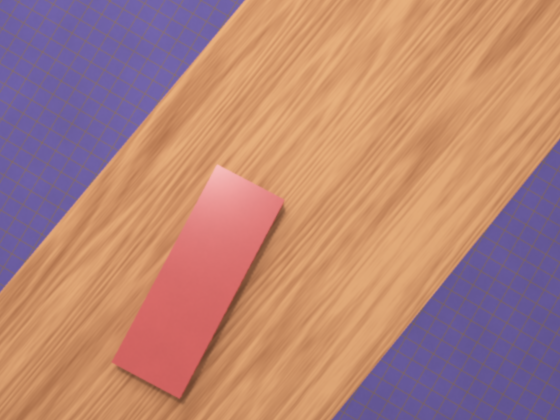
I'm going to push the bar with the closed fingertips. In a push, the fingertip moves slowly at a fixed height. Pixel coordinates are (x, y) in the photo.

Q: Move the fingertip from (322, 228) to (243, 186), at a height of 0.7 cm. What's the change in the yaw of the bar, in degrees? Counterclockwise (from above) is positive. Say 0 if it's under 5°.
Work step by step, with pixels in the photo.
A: In the photo, it goes mostly left.
The center of mass is at (199, 281).
The push's line passes above the center of mass.
Pushing left, above the center of mass, turns it counterclockwise.
Answer: 20
